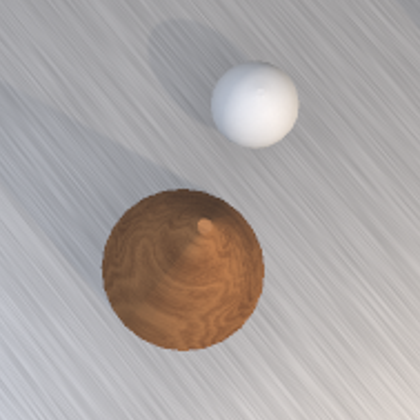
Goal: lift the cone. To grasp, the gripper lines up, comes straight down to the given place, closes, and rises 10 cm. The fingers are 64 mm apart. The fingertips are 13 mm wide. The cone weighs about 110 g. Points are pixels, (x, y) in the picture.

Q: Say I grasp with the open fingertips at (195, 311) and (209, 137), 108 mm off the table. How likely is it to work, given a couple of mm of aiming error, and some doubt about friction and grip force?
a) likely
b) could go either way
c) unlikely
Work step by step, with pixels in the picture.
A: Way in: clear.
The fingers overlap it by 11 mm from their tips.
Width at the pads: 11 mm
Once gripped, the pads press on it about 15° from head-on.
Weight: about 110 g
Center of mass: (187, 259), 0 mm horizontally from the middle of where it's gripped
The pads can hold that.
Answer: a
